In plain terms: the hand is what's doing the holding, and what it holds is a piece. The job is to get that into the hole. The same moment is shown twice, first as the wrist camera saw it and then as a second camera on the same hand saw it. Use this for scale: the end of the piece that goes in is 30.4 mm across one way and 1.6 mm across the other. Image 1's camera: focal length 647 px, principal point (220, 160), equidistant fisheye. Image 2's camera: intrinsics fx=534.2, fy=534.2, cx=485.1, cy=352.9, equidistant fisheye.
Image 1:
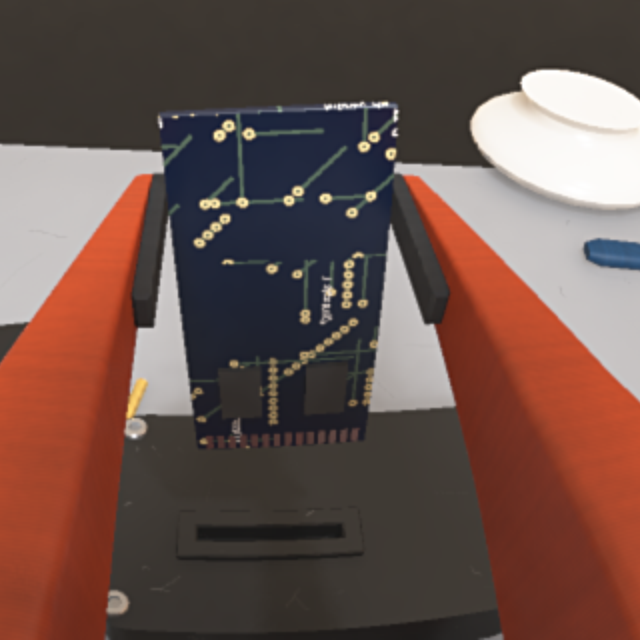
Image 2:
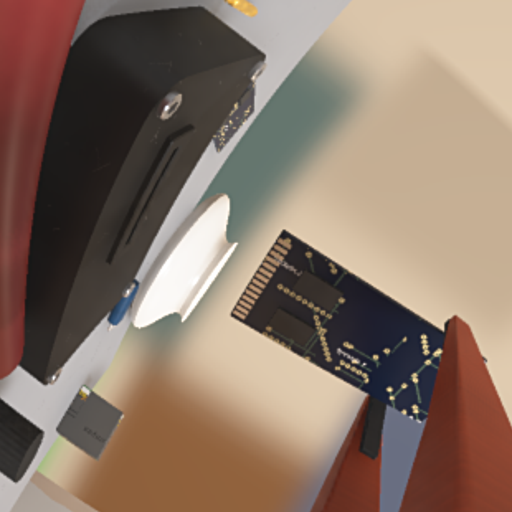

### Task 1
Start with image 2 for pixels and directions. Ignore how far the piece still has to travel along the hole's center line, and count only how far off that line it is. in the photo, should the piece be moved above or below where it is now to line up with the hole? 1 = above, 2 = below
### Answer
2
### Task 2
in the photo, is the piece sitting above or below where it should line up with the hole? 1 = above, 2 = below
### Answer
1
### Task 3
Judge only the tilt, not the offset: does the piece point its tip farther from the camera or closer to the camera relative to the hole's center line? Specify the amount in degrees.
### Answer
1° closer
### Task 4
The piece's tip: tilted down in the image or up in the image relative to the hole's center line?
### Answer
Down
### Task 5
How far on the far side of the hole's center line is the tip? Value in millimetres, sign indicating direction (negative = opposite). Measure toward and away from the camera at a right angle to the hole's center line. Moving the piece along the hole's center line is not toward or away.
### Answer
+1
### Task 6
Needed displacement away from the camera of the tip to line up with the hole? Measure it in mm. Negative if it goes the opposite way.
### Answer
-1
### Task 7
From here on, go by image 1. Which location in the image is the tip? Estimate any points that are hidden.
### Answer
(281, 443)
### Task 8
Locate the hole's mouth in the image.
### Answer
(270, 532)
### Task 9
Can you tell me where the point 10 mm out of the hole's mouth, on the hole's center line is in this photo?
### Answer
(273, 511)
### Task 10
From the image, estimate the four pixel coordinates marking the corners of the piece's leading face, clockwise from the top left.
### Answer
(198, 443), (363, 434), (364, 441), (197, 449)
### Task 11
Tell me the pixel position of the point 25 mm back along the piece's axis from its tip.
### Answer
(281, 345)
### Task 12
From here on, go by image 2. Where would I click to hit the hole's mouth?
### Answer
(150, 199)
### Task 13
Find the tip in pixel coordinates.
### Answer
(254, 274)
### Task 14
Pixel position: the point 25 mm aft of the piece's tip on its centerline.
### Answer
(335, 323)
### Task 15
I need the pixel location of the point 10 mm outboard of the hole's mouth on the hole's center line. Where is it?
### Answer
(179, 222)
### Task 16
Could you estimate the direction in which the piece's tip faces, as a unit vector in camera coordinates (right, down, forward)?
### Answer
[-0.75, -0.48, -0.46]
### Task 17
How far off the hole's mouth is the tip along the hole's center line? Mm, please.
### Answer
34 mm
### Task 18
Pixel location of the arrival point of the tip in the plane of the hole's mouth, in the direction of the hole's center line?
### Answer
(153, 197)
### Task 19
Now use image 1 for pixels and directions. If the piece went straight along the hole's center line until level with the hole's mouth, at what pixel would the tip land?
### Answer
(270, 526)
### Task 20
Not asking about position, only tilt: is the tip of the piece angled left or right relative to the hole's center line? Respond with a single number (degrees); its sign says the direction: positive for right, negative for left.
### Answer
+4
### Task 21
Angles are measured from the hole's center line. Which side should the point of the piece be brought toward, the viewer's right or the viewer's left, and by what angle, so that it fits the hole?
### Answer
The viewer's left, 4°
